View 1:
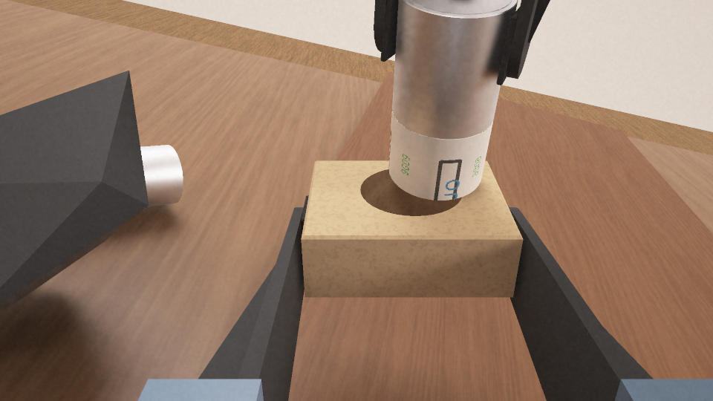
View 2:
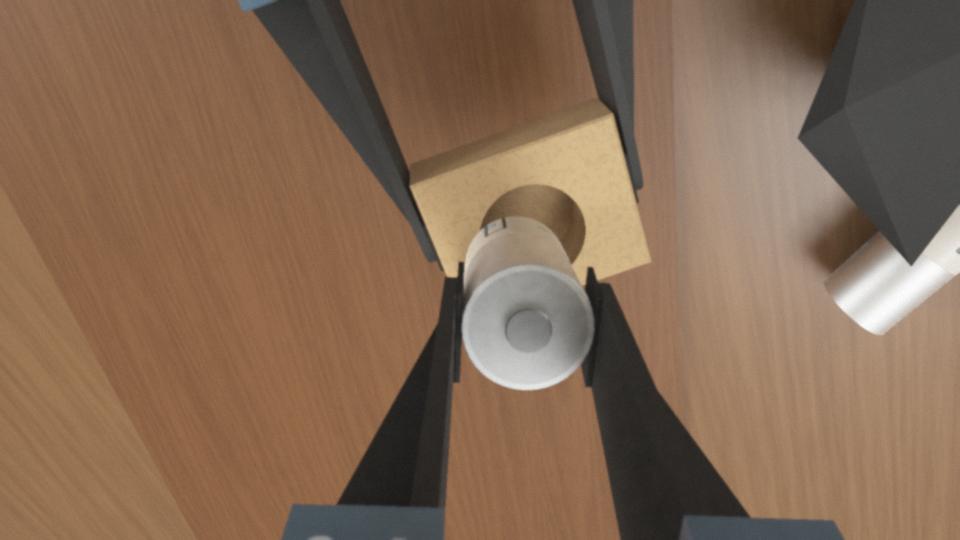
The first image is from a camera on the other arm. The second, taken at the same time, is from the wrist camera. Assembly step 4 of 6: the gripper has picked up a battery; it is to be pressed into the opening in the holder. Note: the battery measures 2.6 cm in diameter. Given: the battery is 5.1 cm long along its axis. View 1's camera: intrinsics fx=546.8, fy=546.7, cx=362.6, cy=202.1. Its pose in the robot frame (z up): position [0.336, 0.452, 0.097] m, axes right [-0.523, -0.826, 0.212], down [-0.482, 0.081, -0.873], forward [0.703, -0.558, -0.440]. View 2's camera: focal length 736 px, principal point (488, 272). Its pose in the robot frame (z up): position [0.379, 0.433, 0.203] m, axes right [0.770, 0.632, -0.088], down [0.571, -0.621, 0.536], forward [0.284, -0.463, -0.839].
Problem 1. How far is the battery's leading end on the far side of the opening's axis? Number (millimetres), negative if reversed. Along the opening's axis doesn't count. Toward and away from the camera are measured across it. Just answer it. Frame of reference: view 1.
6
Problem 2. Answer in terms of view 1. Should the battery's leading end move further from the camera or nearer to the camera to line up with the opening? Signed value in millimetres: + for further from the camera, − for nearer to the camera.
-6
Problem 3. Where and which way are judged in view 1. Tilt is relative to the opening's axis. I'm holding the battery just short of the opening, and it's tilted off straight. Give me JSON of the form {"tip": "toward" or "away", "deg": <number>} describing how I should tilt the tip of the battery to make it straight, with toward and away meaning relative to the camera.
{"tip": "toward", "deg": 12}
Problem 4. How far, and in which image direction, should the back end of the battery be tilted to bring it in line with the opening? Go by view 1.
2° to the left
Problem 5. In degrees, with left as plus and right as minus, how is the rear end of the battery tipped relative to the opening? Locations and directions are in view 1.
-2°
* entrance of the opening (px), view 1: (411, 189)
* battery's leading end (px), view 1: (434, 170)
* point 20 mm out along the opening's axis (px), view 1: (414, 121)
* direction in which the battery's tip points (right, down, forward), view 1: [-0.02, 0.75, 0.66]
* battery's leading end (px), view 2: (515, 265)
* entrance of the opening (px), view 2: (532, 235)
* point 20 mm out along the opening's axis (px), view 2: (545, 268)
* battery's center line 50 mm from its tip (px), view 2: (528, 329)
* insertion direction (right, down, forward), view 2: [-0.10, -0.43, 0.90]
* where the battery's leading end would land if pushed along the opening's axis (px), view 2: (513, 259)
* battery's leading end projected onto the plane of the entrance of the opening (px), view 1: (434, 181)
